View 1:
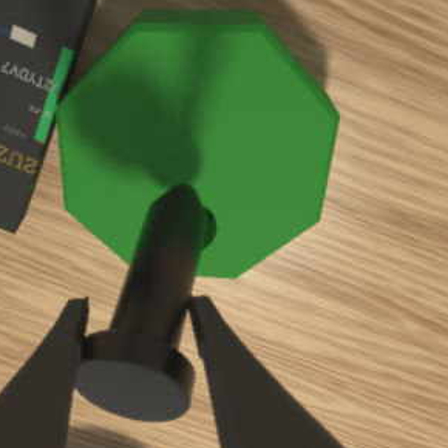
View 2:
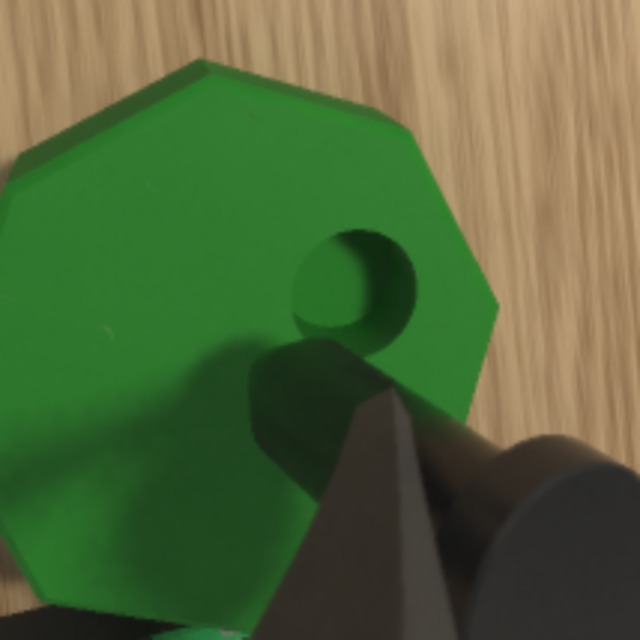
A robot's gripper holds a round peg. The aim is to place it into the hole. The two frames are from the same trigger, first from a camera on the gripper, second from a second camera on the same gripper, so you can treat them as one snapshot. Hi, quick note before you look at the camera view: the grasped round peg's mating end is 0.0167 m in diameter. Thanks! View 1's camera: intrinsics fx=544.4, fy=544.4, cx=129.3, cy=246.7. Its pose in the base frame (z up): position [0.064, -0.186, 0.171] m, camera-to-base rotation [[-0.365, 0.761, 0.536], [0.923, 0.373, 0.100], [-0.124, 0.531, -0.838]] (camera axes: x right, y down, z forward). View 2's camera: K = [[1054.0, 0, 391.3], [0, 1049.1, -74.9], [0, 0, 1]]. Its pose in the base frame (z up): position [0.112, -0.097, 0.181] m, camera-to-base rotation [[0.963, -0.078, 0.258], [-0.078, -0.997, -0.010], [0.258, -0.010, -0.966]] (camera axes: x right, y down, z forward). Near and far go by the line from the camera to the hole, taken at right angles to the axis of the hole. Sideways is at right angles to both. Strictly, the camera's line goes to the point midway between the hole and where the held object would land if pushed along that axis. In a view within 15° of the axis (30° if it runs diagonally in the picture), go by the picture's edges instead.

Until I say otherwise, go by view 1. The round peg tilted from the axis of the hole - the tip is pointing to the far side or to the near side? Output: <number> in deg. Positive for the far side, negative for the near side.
-16
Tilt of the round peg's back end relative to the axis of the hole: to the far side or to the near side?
far side
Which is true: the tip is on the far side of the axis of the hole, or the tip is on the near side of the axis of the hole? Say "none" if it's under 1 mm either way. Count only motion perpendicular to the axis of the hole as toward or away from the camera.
near side
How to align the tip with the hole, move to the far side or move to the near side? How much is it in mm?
far side, 15.7 mm
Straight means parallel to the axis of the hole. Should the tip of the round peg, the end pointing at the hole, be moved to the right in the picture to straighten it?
No
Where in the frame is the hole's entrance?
[184, 227]
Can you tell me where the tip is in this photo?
[184, 194]
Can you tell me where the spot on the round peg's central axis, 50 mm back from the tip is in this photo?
[142, 342]
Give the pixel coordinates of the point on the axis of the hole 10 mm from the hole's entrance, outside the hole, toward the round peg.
[183, 244]
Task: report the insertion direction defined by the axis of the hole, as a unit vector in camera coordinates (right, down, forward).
[0.12, -0.53, 0.84]
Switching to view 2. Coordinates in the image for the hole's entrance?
[355, 294]
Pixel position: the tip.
[273, 374]
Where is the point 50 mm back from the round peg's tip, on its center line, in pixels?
[491, 544]
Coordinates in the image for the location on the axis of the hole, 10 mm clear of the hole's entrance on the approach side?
[370, 317]
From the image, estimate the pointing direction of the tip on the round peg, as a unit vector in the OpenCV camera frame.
[-0.54, 0.01, 0.84]
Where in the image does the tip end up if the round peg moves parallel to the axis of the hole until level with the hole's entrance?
[265, 352]
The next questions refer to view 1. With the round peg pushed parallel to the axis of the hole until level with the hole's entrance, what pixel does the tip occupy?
[185, 181]
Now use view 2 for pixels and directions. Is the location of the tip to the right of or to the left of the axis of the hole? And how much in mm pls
left, 15.7 mm
